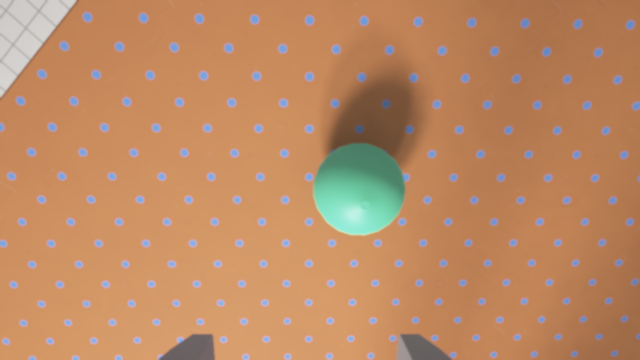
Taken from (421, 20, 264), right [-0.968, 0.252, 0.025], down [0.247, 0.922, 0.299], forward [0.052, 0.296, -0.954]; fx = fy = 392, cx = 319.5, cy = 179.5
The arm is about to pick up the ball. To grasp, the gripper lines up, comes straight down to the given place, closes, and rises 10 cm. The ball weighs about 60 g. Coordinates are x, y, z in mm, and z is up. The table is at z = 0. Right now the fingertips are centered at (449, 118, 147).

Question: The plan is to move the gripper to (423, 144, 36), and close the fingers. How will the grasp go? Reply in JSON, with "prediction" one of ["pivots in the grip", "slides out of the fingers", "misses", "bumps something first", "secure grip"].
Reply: {"prediction": "misses"}
